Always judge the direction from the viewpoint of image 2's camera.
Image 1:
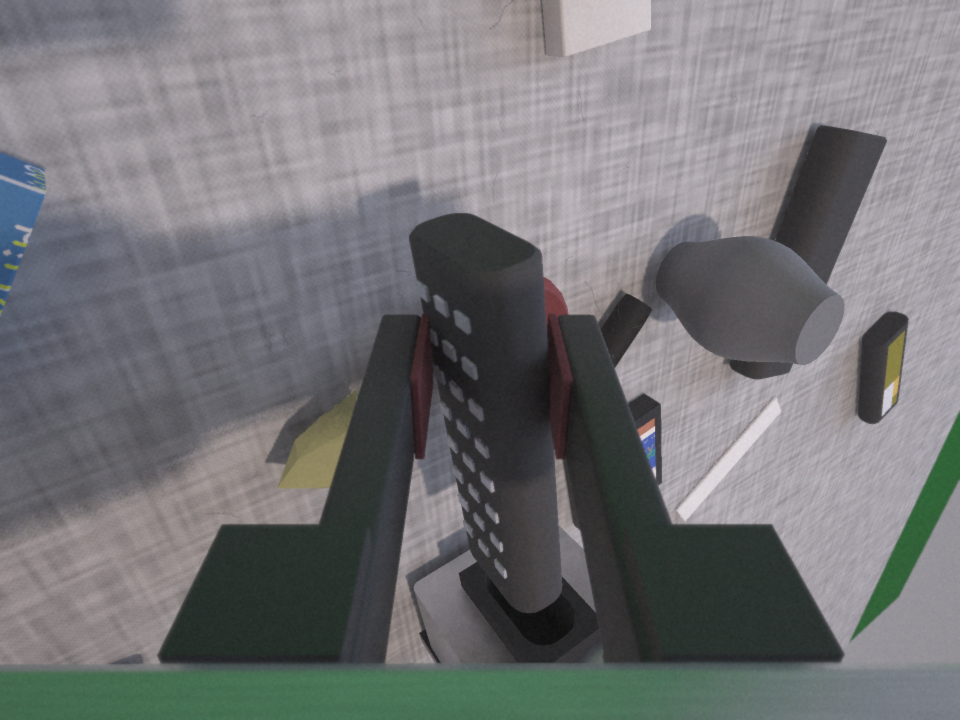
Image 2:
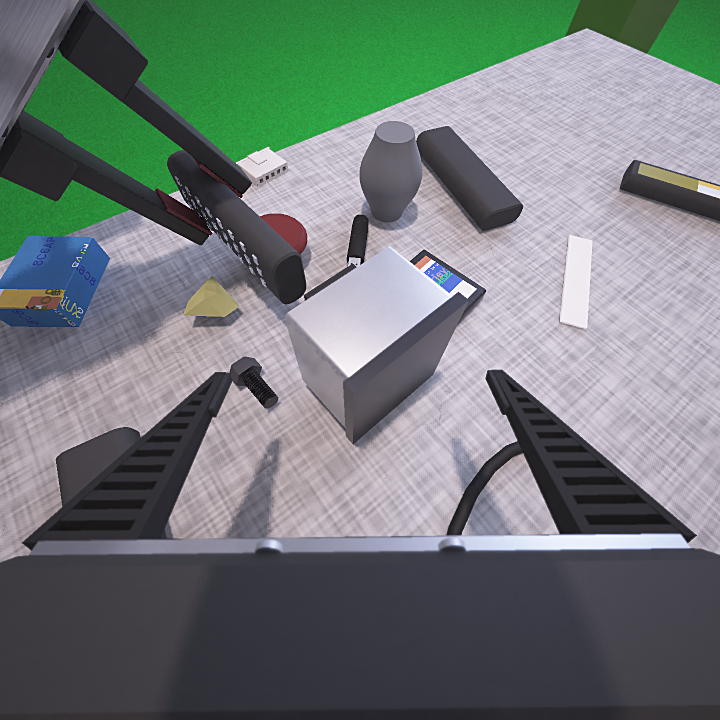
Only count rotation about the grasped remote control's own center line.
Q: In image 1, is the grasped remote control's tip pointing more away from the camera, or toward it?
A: Away
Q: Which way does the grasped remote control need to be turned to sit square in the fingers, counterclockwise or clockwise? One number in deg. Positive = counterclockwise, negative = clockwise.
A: 32
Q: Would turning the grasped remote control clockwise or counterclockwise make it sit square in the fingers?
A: Counterclockwise
